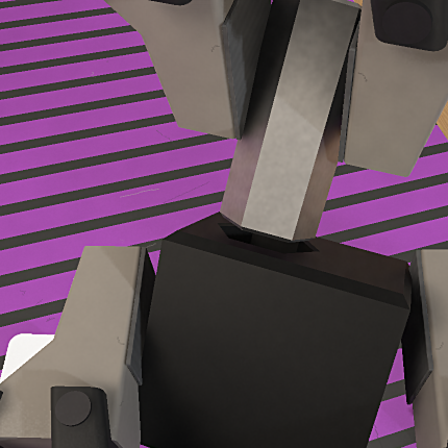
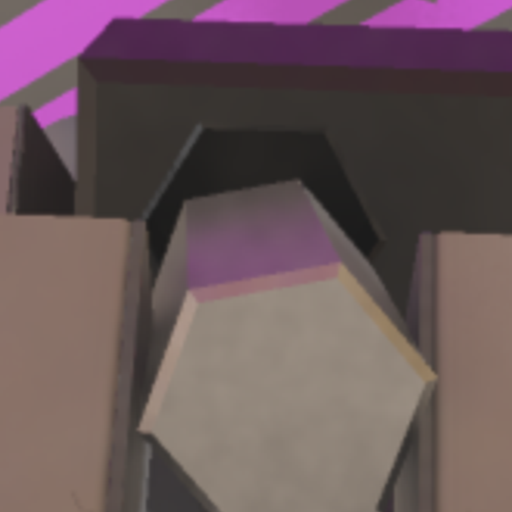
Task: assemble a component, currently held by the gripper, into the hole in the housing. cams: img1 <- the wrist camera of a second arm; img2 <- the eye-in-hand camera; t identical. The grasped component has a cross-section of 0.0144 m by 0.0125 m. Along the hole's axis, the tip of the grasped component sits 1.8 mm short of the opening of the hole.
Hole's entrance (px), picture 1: [267, 236]
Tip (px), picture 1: [266, 228]
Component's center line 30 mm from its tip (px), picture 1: [326, 12]
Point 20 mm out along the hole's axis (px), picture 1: [298, 101]
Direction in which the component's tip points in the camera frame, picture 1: [-0.26, 0.92, 0.29]
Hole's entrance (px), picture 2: [259, 236]
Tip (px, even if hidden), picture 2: [258, 285]
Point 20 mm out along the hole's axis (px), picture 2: [261, 308]
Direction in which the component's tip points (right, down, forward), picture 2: [0.00, -0.23, 0.97]
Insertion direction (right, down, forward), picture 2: [0.04, -0.26, 0.97]
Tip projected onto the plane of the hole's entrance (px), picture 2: [258, 279]
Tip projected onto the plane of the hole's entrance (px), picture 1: [263, 240]

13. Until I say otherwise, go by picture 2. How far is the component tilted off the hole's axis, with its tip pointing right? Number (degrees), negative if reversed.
-2

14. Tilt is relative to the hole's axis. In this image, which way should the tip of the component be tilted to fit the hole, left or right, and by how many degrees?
Right, 2 degrees

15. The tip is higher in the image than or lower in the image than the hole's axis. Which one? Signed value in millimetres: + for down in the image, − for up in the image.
2.8

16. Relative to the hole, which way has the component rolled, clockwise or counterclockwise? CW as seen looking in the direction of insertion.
Counterclockwise

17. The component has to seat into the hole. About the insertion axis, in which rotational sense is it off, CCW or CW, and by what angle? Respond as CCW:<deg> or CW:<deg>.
CCW:12

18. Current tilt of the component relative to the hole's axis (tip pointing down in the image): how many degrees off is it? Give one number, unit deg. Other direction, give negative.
2

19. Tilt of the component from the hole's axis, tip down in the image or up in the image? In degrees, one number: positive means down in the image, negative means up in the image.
2

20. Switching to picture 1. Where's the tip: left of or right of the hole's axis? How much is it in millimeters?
Left, 0.5 mm

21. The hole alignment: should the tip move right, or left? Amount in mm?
Right, 0.5 mm
